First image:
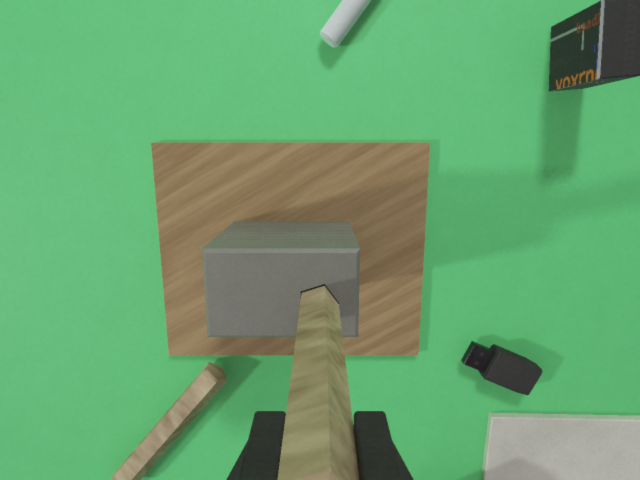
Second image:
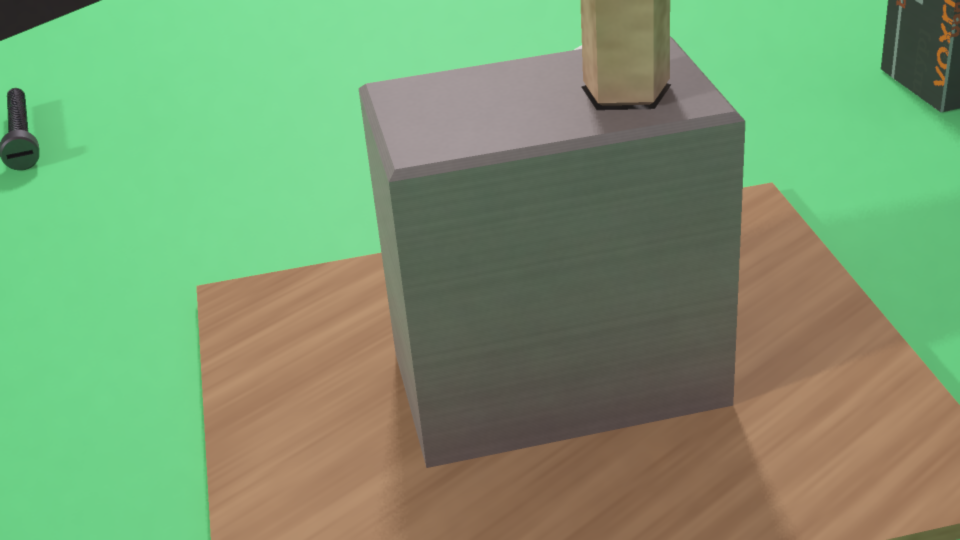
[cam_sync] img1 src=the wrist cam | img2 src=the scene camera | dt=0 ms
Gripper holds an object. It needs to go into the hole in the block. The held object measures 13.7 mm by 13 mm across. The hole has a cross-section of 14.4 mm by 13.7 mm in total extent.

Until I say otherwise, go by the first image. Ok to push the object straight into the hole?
Yes. It's lined up and straight, so guide it straight in.
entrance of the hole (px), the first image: [318, 303]
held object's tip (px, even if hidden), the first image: [318, 303]
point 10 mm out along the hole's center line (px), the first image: [317, 314]
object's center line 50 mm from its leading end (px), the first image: [317, 379]
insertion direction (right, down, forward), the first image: [0.00, -0.21, 0.98]
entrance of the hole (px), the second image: [625, 92]
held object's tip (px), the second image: [626, 91]
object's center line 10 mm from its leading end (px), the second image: [625, 31]
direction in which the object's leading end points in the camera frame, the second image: [0.07, 0.83, 0.55]
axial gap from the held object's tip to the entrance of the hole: 0.2 mm
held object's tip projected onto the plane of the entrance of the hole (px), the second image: [626, 91]
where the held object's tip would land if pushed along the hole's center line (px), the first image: [318, 303]
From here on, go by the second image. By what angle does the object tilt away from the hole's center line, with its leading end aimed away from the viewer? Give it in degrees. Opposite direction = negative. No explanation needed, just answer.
0
